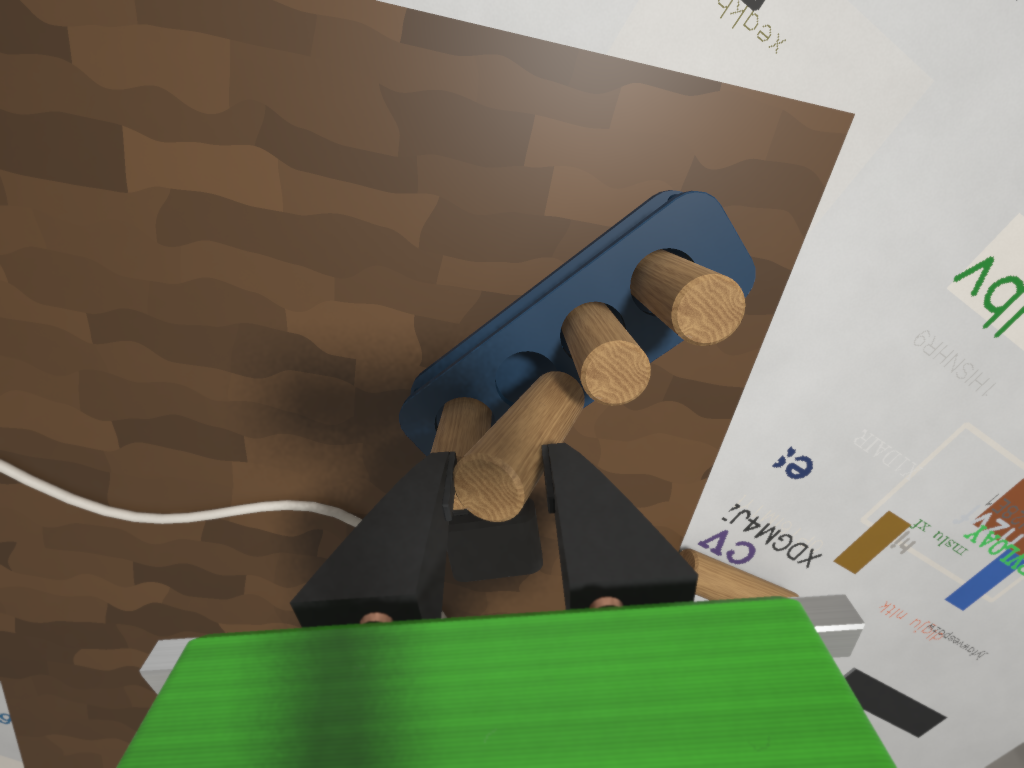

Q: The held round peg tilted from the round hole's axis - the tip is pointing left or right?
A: Right

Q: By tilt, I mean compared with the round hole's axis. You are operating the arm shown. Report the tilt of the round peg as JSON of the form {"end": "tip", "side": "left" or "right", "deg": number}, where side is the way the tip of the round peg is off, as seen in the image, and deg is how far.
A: {"end": "tip", "side": "right", "deg": 21}

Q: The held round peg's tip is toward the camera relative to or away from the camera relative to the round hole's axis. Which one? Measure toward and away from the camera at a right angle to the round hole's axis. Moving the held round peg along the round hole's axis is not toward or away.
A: Away

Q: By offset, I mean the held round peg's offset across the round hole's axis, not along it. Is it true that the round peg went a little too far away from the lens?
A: Yes
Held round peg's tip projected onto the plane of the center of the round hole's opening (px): (557, 390)
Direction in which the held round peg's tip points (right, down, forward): [0.36, -0.34, 0.87]

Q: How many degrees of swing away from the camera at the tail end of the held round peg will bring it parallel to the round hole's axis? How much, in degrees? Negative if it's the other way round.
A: 5
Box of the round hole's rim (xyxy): [495, 351, 558, 410]
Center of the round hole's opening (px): (526, 381)
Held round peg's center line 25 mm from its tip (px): (535, 426)
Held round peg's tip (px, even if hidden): (558, 395)
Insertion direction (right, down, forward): [-0.01, -0.37, 0.93]
